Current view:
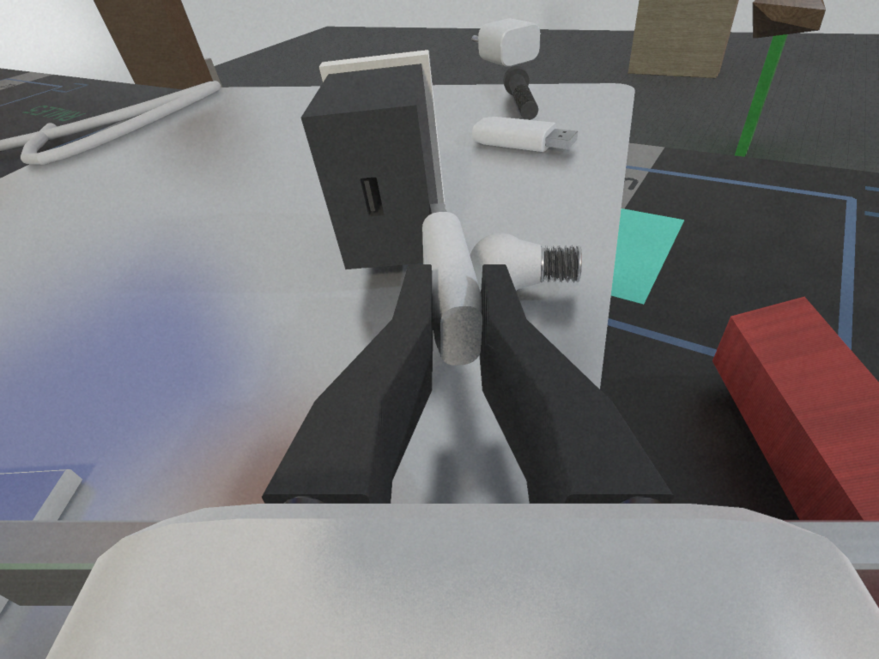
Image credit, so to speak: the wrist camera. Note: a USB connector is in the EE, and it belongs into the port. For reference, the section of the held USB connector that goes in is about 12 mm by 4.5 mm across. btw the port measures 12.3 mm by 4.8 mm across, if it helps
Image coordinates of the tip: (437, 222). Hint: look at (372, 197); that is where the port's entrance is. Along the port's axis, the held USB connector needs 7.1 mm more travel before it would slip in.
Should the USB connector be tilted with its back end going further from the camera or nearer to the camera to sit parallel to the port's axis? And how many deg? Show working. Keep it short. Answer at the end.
Tip at (437, 222)
50 mm back along its center line: (460, 333)
If it were straight, that would be at (435, 344)
The difference has a component of 11.9 px nearer to the camera
At about 3.48 px/mm, that's 11.9 / 3.48 = 3.4 mm
Its back end leans asin(3.4 / 50) = 4° that way, so its tip points further from the camera
Final answer: 4 deg further

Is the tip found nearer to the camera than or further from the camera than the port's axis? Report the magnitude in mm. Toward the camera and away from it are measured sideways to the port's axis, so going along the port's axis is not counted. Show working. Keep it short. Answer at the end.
Tip at (437, 222), port at (372, 197)
Gap along the axis ≈ 7.1 mm
Pushed straight in, it lands at (437, 210)
Its miss has a component of 3.7 px further from the camera
Scale that way ≈ 3.05 px/mm
Offset = 3.7 / 3.05 = 1.2 mm
Final answer: 1.2 mm further

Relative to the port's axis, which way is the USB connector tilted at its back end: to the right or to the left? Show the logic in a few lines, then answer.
Tip at (437, 222)
50 mm back along its center line: (460, 333)
If it were straight, that would be at (435, 344)
The difference has a component of 22.8 px to the right
At about 4.72 px/mm, that's 22.8 / 4.72 = 4.8 mm
Its back end leans asin(4.8 / 50) = 6° that way, so its tip points to the left
Final answer: right

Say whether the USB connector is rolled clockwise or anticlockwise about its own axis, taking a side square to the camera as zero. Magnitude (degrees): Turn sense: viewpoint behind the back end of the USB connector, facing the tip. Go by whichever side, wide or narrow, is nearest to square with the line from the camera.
10 deg clockwise

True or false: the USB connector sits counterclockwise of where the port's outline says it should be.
False.

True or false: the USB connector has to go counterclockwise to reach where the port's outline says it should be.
True.
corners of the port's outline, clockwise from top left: (359, 178), (376, 176), (384, 215), (368, 216)
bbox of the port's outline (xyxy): [359, 176, 384, 216]
